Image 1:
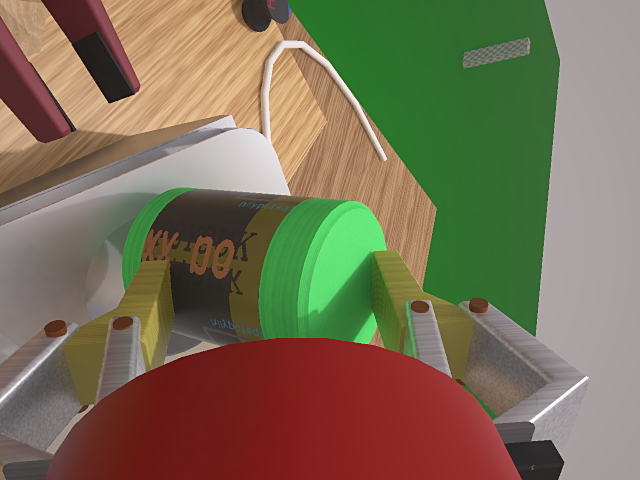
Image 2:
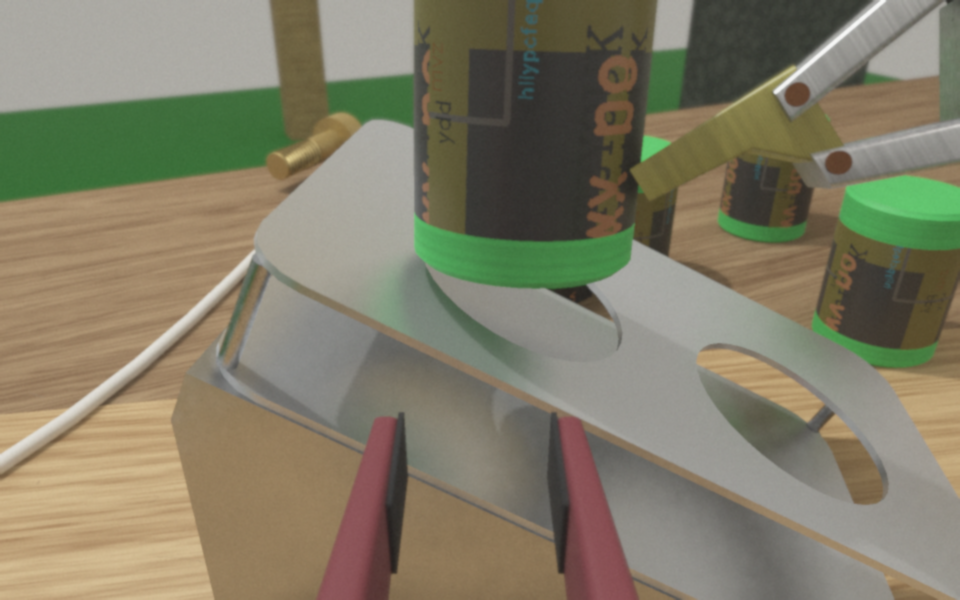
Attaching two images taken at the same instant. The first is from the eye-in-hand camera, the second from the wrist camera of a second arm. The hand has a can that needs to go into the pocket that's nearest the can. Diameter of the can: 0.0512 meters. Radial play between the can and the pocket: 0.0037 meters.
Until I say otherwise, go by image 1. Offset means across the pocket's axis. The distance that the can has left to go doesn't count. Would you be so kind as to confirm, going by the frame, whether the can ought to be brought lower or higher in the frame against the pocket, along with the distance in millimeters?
Lower, 14 mm

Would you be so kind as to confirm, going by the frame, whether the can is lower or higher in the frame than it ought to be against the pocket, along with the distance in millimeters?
Higher, 14 mm

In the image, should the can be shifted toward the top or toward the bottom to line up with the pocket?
Toward the bottom

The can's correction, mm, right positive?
-1 mm

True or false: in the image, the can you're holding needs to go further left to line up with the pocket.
True

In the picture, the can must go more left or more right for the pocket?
More left

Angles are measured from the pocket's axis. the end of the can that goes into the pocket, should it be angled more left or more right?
right
